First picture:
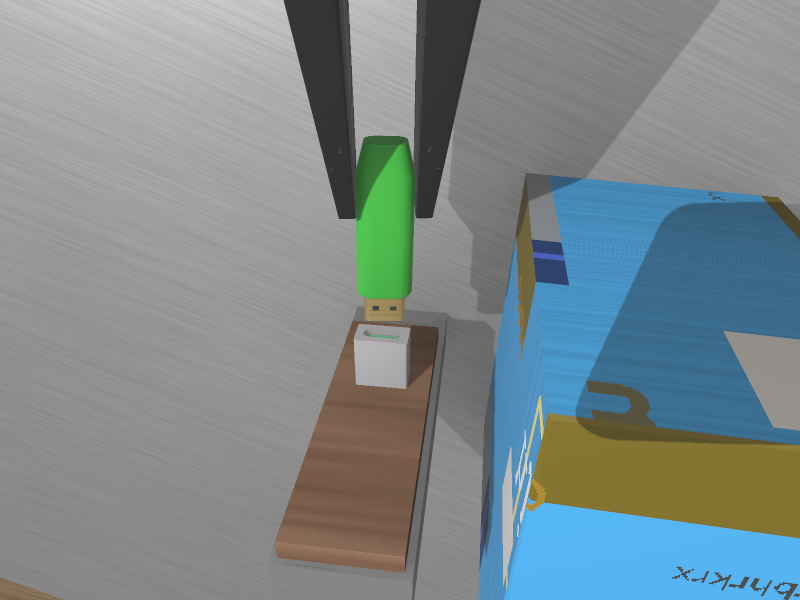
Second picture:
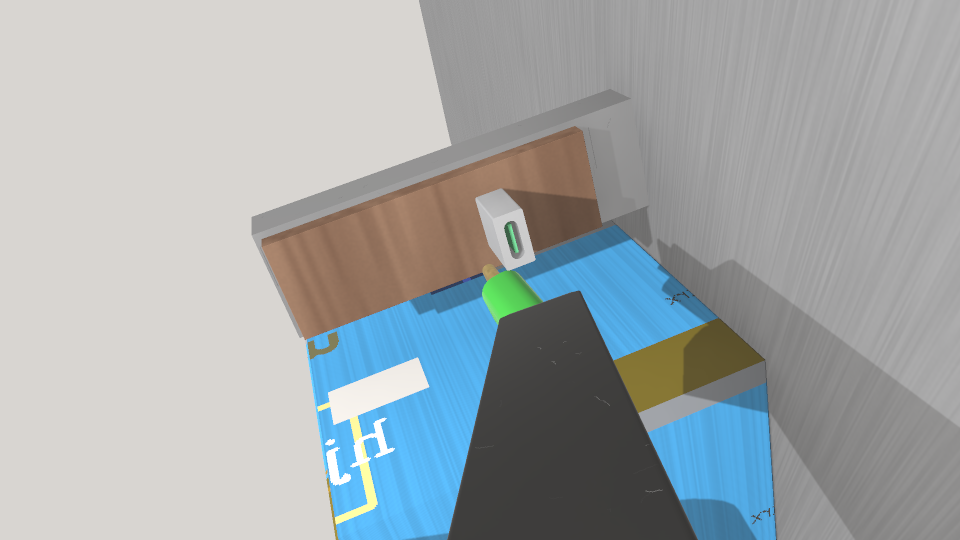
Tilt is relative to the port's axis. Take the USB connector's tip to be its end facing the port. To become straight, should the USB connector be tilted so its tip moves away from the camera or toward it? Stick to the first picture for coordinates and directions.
It should be tilted so its tip moves away from the camera.
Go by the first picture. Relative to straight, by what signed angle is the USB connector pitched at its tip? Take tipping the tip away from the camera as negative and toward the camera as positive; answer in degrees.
+2°
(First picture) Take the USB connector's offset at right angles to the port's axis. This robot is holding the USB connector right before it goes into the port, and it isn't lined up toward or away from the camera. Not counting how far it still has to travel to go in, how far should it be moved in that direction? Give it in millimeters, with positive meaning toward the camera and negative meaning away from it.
-8 mm
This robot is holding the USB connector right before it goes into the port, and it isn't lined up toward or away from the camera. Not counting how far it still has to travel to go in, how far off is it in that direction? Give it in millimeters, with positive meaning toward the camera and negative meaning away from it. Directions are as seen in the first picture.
+8 mm
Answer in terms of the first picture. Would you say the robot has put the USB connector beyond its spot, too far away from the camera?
No
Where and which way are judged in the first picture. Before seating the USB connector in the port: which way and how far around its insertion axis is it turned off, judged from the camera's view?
counterclockwise 9°
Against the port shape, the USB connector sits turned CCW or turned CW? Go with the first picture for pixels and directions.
CCW
